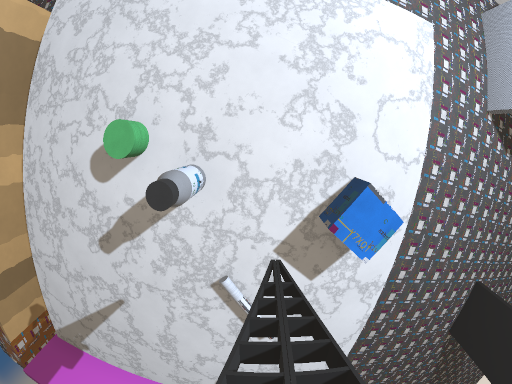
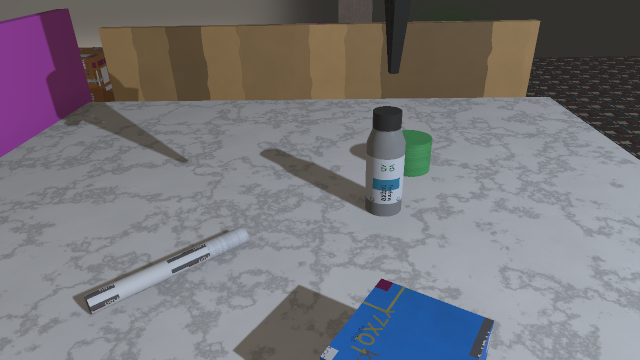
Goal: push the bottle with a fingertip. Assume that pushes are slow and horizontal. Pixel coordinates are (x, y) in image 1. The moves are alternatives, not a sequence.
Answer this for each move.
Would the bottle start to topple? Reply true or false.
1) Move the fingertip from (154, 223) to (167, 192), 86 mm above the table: true
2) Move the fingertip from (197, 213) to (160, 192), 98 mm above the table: true
